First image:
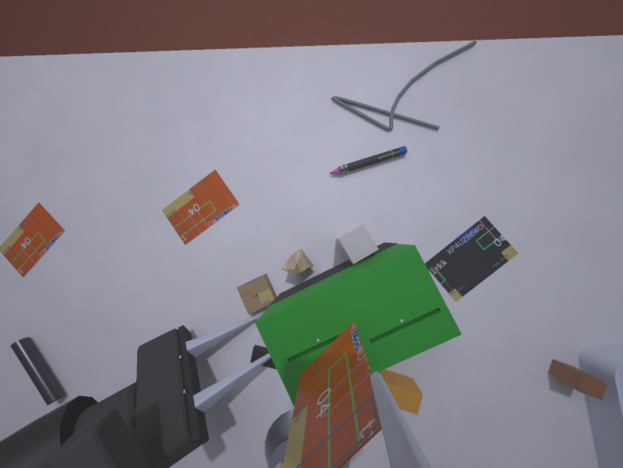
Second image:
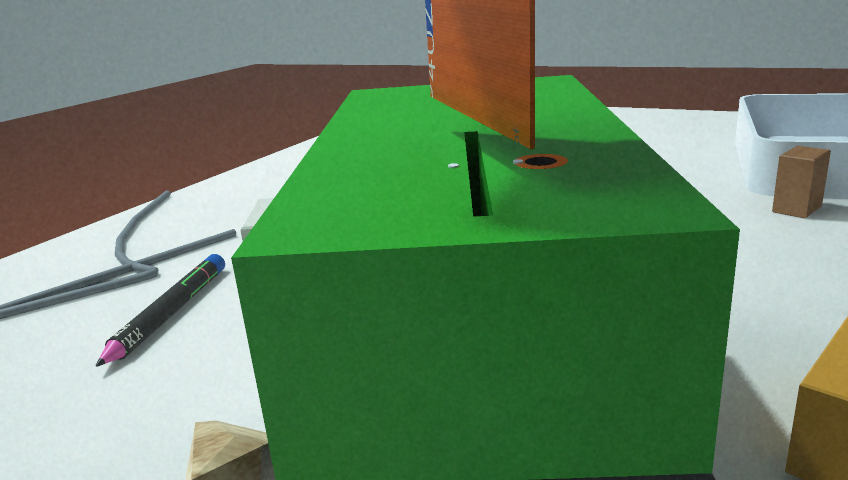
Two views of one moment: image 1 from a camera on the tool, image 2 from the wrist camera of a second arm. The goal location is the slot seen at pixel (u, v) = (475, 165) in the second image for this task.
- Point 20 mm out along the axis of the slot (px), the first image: (319, 359)
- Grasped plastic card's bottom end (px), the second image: (473, 118)
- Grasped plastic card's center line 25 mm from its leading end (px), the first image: (327, 368)
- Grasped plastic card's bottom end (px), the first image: (327, 347)

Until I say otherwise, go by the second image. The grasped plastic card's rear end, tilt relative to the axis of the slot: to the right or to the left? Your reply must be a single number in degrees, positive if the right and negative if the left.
1
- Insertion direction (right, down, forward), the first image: [0.08, 0.02, 1.00]
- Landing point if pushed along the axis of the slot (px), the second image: (475, 157)
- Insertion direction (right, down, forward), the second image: [0.07, 0.92, 0.38]
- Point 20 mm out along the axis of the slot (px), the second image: (471, 60)
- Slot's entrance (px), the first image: (320, 345)

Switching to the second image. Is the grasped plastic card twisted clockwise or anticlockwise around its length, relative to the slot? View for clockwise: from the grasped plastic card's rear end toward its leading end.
Anticlockwise

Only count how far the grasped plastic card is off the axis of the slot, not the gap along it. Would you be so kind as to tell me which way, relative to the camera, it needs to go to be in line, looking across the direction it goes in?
Toward the camera

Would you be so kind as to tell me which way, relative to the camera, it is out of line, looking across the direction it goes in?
Away from the camera
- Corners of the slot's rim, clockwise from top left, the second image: (464, 131), (477, 131), (493, 215), (473, 216)
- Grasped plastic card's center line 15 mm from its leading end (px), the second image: (470, 40)

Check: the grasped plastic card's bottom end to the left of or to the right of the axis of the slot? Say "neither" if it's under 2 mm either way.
neither
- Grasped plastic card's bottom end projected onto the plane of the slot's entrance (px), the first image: (327, 342)
